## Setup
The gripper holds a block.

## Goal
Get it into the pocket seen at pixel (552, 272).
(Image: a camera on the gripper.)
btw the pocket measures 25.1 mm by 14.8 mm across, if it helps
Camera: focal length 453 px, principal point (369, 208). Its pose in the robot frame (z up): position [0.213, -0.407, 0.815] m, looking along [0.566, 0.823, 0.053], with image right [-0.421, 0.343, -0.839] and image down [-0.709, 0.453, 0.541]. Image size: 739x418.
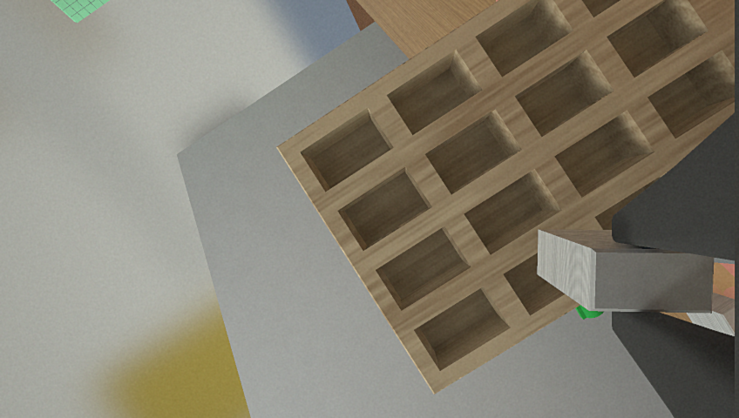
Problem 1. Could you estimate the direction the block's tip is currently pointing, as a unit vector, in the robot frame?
[0.57, 0.82, -0.05]

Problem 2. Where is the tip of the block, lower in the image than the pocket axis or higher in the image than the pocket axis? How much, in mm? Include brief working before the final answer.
Tip at (579, 251), pocket at (552, 272)
Gap along the axis ≈ 13.2 mm
Pushed straight in, it lands at (562, 247)
Its miss has a component of 26.8 px up in the image
Scale that way ≈ 3.33 px/mm
Offset = 26.8 / 3.33 = 8.0 mm
Answer: 8.0 mm higher

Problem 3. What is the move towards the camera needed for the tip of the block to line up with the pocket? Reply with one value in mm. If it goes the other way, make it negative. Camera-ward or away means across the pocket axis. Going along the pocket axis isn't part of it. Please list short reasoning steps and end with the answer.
Tip at (579, 251), pocket at (552, 272)
Gap along the axis ≈ 13.2 mm
Pushed straight in, it lands at (562, 247)
Its miss has a component of 1.5 px farther from the camera
Scale that way ≈ 3.41 px/mm
Offset = 1.5 / 3.41 = 0.4 mm
Answer: 0.4

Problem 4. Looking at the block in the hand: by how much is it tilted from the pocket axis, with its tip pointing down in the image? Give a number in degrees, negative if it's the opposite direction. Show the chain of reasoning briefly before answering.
Tip at (579, 251)
30 mm back along its center line: (635, 274)
If it were straight, that would be at (638, 265)
The difference has a component of 9.1 px down in the image
At about 4.88 px/mm, that's 9.1 / 4.88 = 1.9 mm
Its rear end leans asin(1.9 / 30) = 4° that way, so its tip points up in the image
Answer: -4

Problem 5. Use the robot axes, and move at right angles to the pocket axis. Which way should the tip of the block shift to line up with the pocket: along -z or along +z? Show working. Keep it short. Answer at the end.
Move down in the image ≈ 8.0 mm, along [-0.53, 0.34, 0.77]
Move farther from the camera ≈ -0.4 mm, along [-0.65, 0.42, -0.63]
z: 8.0 × 0.77 + -0.4 × -0.63 = 6.4 mm
Answer: +z

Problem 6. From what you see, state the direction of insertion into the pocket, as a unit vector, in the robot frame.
[0.54, 0.84, 0.00]

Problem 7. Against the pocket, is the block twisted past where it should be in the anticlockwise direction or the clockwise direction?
clockwise

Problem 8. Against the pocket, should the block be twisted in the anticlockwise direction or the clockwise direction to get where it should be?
anticlockwise

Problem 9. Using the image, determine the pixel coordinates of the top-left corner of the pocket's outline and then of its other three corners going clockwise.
(503, 274), (574, 229), (602, 271), (530, 315)

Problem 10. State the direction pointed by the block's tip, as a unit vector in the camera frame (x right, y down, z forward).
[0.08, -0.06, 1.00]

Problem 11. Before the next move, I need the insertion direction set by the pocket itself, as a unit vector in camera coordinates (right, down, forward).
[0.06, 0.00, 1.00]

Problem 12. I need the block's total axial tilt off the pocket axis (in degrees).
4
